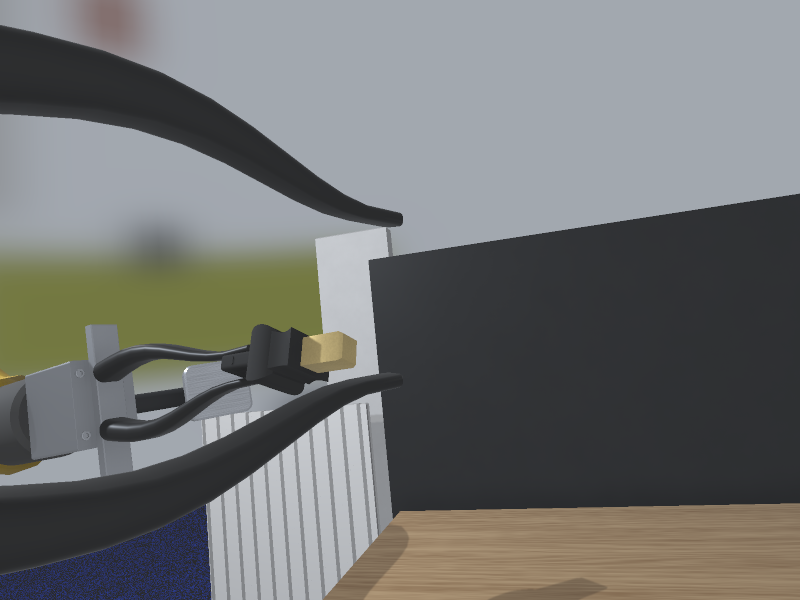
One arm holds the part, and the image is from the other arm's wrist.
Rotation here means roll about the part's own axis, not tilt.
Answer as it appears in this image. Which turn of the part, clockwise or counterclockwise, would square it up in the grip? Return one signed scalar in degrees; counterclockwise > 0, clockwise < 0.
18
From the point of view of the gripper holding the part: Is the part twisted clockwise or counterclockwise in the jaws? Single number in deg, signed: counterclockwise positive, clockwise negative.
18
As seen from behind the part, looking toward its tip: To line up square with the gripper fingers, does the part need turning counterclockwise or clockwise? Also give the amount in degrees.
18 degrees clockwise
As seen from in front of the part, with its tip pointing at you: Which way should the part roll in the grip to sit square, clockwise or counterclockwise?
counterclockwise
